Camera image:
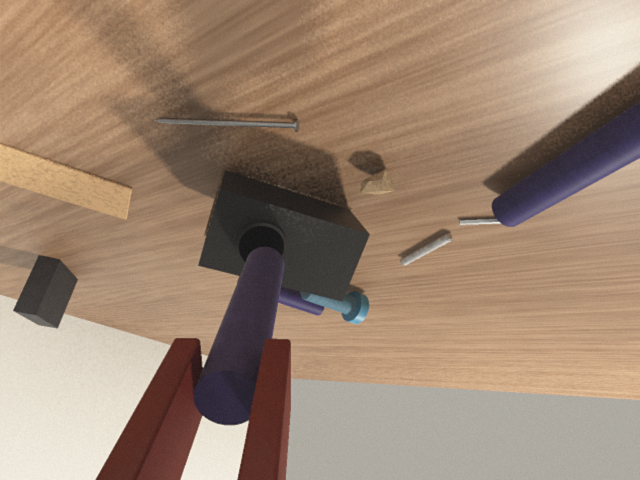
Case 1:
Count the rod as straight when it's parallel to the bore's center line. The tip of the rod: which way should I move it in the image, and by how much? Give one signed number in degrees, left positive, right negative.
8.6°
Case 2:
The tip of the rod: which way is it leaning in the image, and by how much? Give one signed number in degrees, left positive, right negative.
-8.6°
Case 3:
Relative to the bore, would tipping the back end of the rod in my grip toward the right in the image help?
Yes
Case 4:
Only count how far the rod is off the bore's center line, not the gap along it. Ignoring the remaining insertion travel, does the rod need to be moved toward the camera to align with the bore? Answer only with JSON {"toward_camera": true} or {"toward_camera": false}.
{"toward_camera": true}
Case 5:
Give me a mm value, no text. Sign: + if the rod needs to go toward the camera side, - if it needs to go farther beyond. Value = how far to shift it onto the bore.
7
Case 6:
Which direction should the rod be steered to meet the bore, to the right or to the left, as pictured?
It should be steered to the left.
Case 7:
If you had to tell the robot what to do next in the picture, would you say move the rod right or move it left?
I'd say move it left.
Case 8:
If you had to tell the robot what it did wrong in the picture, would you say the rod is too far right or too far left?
I'd say it's too far right.
